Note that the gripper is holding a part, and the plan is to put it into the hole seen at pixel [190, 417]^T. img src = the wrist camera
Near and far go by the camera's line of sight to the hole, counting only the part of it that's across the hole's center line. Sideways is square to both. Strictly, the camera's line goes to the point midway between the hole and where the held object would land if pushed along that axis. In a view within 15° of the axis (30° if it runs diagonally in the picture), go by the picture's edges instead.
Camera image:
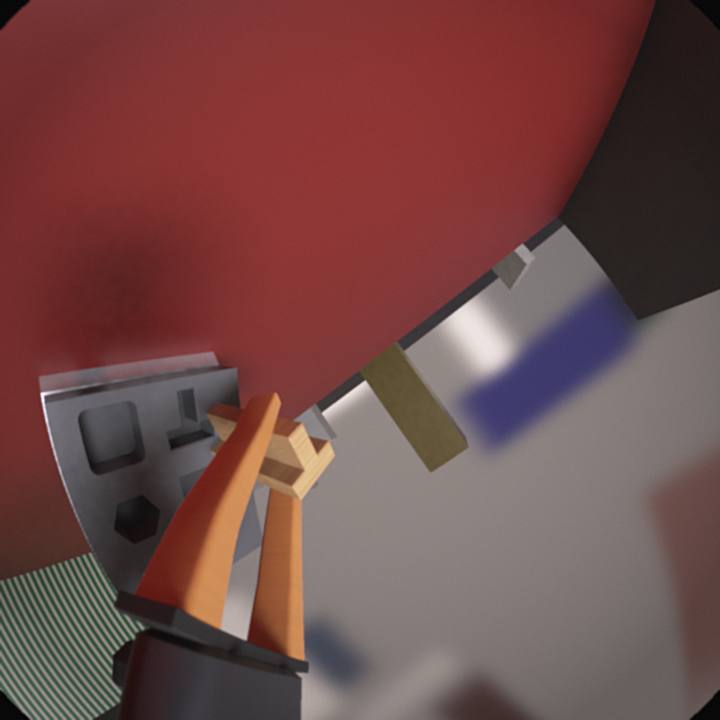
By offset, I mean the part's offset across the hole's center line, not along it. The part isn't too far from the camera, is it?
Yes, it is.
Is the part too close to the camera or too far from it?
Too far
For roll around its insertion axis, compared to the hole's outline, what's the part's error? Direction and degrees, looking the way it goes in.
Counterclockwise 23.5°
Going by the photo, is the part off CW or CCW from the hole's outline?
It's off 23.5° CCW.
